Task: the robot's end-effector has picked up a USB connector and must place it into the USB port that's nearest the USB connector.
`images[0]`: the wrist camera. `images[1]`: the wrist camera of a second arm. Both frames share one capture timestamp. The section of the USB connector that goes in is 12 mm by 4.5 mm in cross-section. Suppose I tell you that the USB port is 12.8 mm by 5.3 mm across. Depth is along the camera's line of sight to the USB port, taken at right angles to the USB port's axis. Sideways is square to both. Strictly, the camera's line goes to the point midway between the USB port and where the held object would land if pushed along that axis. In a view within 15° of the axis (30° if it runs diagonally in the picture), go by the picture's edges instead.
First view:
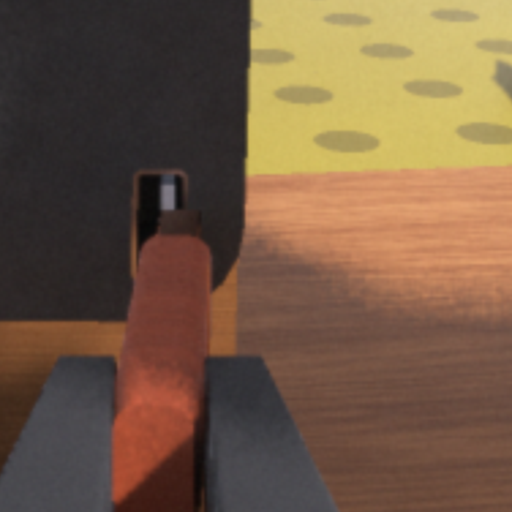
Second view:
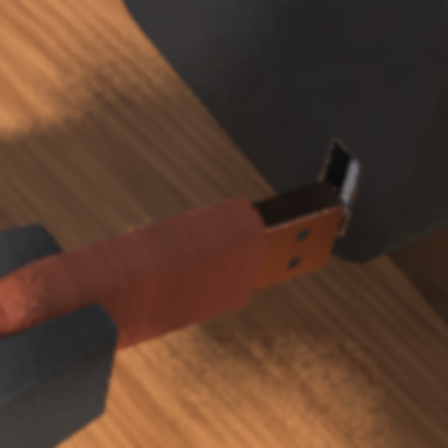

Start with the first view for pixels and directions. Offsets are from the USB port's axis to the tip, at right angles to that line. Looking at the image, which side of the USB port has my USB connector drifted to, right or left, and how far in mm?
Right, 2.3 mm
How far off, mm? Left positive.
-2.3 mm
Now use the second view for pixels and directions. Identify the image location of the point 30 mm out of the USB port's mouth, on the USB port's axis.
(134, 274)
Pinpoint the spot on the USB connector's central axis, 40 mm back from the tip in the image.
(39, 320)
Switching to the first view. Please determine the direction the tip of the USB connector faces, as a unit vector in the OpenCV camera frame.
[0.06, -0.19, 0.98]
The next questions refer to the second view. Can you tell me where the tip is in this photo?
(326, 222)
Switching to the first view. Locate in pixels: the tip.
(181, 259)
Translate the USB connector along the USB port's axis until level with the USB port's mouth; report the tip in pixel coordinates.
(180, 248)
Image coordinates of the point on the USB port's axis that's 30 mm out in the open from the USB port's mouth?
(159, 357)
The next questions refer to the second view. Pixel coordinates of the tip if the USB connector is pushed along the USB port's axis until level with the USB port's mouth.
(345, 214)
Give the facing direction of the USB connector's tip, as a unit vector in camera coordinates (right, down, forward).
[0.89, -0.21, 0.40]
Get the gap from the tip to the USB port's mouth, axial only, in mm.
2.9 mm
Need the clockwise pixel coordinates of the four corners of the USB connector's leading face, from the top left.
(327, 177), (348, 203), (326, 267), (306, 240)
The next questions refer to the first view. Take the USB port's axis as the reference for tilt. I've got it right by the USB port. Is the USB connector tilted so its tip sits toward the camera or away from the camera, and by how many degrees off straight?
Tip away from the camera, 2°
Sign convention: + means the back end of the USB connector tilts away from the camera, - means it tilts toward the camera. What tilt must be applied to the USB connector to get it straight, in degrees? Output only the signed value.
+2
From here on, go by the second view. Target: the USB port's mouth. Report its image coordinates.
(337, 187)
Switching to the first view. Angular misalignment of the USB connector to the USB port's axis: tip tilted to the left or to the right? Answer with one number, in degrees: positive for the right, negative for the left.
4
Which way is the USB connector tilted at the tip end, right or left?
Right
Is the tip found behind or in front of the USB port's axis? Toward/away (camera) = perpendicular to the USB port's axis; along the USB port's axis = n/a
behind
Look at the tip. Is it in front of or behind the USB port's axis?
behind
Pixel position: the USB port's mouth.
(159, 227)
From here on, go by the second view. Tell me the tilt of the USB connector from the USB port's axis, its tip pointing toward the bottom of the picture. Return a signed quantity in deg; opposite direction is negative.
4
